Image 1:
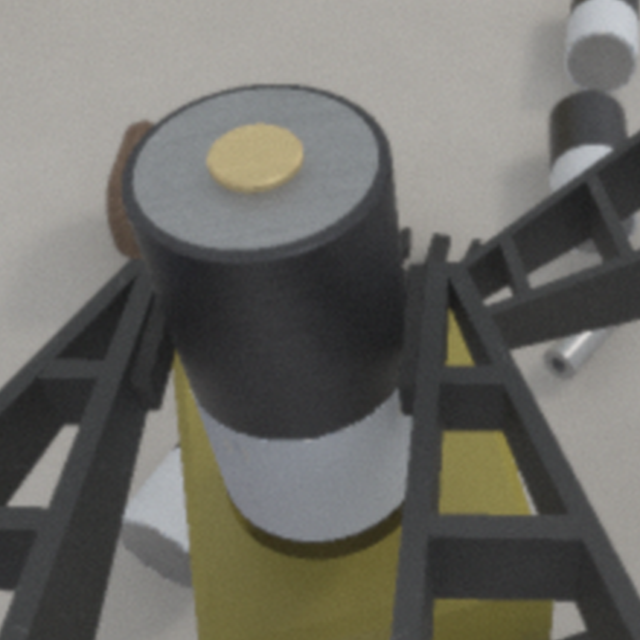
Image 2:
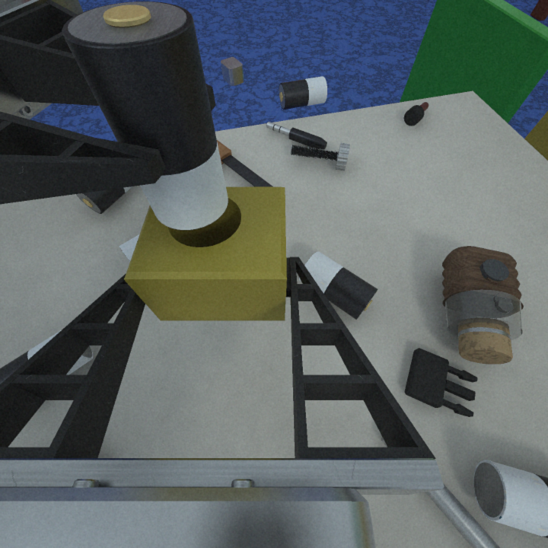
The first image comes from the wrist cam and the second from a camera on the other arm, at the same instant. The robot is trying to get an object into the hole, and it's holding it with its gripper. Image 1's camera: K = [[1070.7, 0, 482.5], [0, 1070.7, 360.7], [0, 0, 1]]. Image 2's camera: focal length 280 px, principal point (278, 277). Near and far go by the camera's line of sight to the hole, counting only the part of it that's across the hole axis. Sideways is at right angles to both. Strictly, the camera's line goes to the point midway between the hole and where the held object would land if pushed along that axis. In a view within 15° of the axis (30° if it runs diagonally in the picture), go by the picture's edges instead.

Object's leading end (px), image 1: (323, 456)
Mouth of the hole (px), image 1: (326, 471)
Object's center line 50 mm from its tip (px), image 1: (256, 163)
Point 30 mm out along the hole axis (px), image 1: (293, 331)
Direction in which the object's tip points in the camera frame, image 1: [0.01, 0.63, 0.78]
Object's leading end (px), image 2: (191, 203)
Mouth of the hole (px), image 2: (205, 218)
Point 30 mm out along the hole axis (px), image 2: (182, 145)
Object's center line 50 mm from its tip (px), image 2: (128, 20)
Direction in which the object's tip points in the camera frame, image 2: [0.00, 0.53, 0.85]
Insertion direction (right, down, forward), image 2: [0.00, 0.53, 0.85]
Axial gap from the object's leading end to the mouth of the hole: 8.0 mm
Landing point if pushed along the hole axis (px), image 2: (197, 219)
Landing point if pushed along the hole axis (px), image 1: (331, 488)

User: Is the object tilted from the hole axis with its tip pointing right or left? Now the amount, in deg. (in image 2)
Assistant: 0°
